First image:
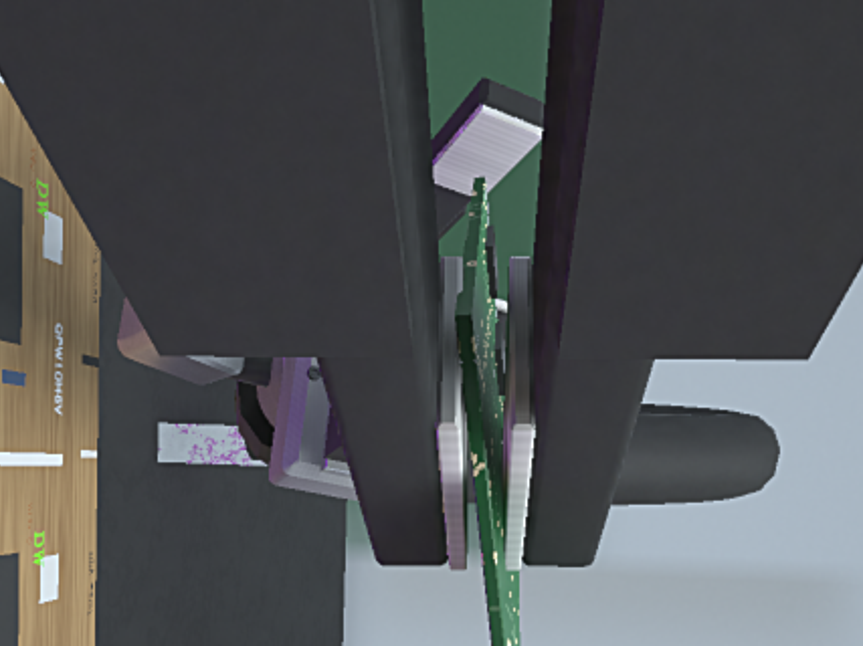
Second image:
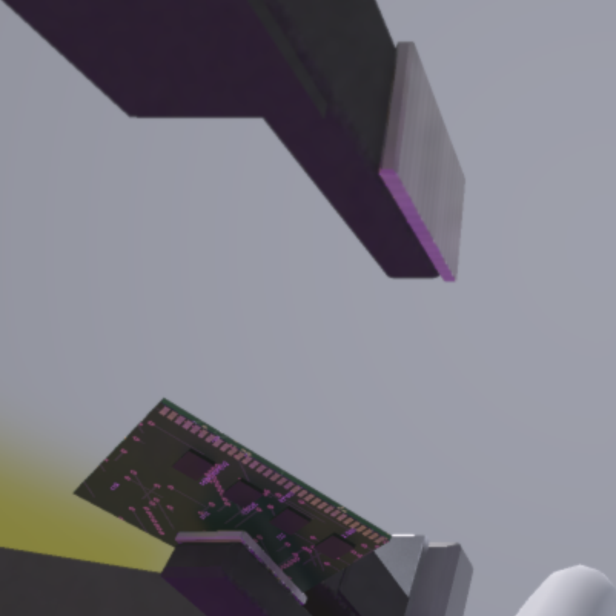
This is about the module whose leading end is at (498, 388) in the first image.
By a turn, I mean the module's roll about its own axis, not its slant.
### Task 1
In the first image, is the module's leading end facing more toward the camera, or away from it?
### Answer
Away
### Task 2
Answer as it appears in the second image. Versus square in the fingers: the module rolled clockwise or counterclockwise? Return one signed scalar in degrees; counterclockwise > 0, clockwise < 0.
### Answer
-5.4
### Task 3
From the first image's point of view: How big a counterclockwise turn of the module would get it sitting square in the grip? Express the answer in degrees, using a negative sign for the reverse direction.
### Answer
-5.4
